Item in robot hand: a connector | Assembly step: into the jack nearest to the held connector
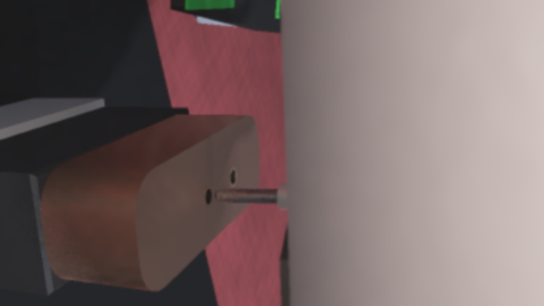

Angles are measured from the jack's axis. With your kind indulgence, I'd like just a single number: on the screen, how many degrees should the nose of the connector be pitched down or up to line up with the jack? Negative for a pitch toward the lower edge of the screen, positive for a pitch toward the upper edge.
+2.5°

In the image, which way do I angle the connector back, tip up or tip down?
Tip up

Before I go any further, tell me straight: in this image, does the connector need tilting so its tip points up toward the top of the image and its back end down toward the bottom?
Yes

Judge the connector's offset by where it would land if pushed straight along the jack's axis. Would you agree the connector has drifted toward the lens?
No

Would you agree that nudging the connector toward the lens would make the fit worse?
No
